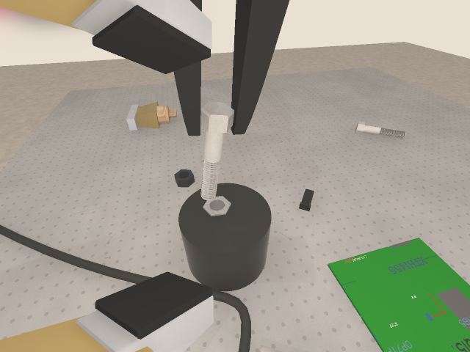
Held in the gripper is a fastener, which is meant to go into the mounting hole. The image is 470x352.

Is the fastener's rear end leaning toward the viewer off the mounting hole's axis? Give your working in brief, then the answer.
If it were straight, the fastener would be seen about 47° from end-on
It's seen about 44° from end-on
Its rear end leans 47 - 44 = 3° toward the viewer, so its leading end points away from the viewer
Final answer: yes
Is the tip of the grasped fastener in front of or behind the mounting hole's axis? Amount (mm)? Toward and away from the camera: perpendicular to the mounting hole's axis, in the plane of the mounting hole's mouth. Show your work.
Leading end at (208, 195), mounting hole at (217, 205)
Gap along the axis ≈ 18.2 mm
Pushed straight in, it lands at (210, 214)
Its miss has a component of 8.2 px toward the viewer
Scale that way ≈ 1.02 px/mm
Offset = 8.2 / 1.02 = 8.0 mm
Final answer: 8.0 mm in front
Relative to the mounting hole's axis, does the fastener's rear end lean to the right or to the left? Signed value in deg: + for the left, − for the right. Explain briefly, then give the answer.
Leading end at (208, 195)
50 mm back along its center line: (215, 129)
If it were straight, that would be at (200, 126)
The difference has a component of 14.0 px to the right
At about 1.91 px/mm, that's 14.0 / 1.91 = 7.3 mm
Its rear end leans asin(7.3 / 50) = 8° that way, so its leading end points to the left
Final answer: -8
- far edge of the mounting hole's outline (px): (216, 199)
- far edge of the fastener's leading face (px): (207, 190)
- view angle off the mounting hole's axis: 44°
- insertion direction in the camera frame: [0.01, 0.78, 0.63]
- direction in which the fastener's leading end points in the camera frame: [-0.14, 0.74, 0.65]
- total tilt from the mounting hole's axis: 9°
